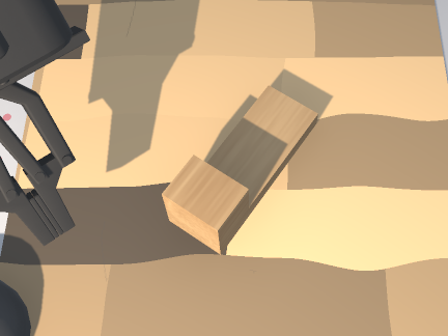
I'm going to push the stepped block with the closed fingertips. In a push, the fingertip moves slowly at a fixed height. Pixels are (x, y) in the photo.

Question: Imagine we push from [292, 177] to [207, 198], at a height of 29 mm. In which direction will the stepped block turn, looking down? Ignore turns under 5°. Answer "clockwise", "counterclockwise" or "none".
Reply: clockwise
